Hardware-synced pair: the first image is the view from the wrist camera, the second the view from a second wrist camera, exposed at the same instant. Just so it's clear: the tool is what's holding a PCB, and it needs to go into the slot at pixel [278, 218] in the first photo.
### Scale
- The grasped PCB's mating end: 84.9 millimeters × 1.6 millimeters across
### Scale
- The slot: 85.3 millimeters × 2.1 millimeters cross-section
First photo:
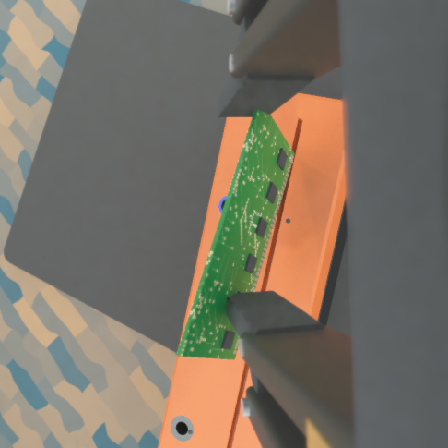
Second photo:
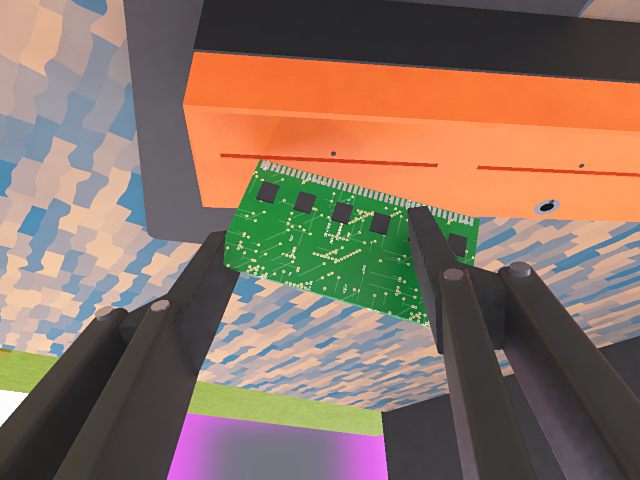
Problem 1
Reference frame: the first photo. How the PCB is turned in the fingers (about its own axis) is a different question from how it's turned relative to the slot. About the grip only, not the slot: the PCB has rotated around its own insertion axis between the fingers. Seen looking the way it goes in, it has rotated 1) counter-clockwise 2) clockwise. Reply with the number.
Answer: 2
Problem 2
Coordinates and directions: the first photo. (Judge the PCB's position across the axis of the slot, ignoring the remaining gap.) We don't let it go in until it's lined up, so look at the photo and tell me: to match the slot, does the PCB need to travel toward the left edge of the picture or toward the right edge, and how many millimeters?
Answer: Toward the right edge, 2.3 mm
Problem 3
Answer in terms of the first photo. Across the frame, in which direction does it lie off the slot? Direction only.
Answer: left
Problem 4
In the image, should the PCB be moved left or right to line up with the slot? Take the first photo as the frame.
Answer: Right
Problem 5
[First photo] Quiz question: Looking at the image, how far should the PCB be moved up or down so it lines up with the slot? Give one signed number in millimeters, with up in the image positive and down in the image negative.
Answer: +12.6 mm
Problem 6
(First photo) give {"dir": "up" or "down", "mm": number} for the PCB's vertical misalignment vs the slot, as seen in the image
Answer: {"dir": "down", "mm": 12.6}
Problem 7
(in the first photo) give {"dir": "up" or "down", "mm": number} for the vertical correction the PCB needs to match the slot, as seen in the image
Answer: {"dir": "up", "mm": 12.6}
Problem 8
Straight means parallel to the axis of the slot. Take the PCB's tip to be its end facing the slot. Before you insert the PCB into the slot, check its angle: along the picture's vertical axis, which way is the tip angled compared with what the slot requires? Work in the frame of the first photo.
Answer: Down
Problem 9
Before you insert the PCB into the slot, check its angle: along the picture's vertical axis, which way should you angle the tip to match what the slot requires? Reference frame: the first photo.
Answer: Up
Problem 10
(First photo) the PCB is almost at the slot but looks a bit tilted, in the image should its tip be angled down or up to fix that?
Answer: its tip should be angled up.
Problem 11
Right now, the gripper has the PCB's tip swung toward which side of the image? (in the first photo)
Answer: Right
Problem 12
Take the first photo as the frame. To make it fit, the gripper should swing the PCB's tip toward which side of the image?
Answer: Left
